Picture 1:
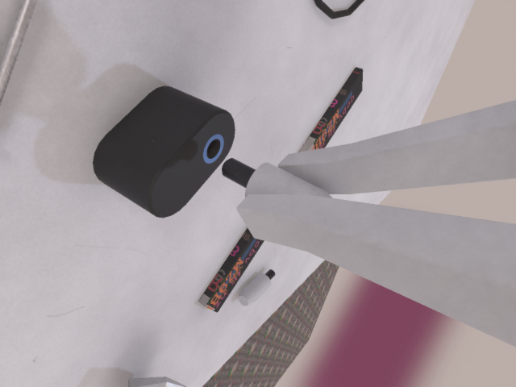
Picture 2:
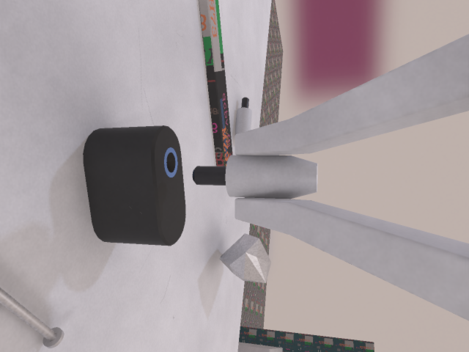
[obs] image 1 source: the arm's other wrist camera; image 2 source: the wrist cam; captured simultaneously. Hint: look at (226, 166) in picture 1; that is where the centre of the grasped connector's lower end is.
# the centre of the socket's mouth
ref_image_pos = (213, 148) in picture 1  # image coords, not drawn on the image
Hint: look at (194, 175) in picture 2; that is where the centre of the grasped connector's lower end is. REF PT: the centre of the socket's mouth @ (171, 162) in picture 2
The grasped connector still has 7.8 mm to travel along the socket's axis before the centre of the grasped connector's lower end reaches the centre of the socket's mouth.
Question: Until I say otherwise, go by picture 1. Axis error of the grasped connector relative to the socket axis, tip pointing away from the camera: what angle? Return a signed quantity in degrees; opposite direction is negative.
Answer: 1
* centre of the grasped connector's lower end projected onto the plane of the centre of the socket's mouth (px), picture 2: (170, 175)

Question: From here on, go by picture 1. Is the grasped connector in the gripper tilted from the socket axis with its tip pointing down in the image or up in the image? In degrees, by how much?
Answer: 1° up

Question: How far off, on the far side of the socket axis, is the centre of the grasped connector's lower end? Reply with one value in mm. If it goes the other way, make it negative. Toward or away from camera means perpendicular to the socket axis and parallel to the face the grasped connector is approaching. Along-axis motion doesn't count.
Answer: -3

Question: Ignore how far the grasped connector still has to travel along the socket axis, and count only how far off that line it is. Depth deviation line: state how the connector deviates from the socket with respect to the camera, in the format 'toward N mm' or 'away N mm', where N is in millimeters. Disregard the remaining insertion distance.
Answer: toward 3 mm

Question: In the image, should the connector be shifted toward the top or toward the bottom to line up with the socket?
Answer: Toward the top

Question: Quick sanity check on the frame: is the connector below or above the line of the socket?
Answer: Below
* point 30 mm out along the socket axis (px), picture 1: (304, 193)
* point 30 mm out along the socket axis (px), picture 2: (271, 161)
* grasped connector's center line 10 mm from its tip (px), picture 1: (255, 181)
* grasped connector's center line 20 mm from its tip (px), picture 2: (263, 176)
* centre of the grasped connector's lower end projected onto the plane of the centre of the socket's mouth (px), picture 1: (204, 154)

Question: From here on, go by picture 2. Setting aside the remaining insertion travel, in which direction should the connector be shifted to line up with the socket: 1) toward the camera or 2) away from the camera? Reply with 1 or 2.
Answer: 2
